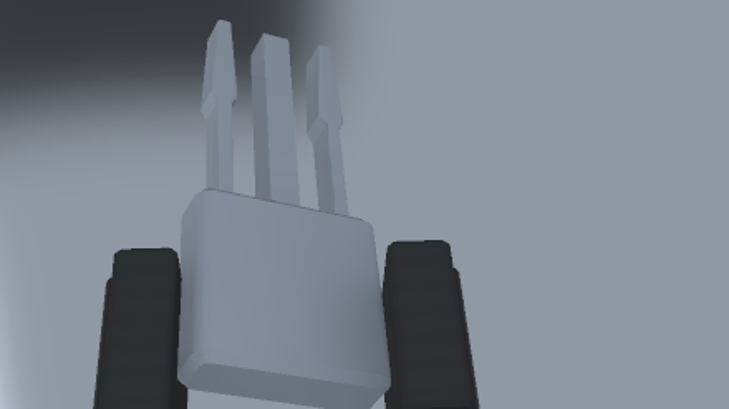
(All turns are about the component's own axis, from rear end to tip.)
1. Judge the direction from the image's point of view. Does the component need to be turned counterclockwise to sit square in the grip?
Yes
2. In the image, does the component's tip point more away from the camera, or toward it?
Away
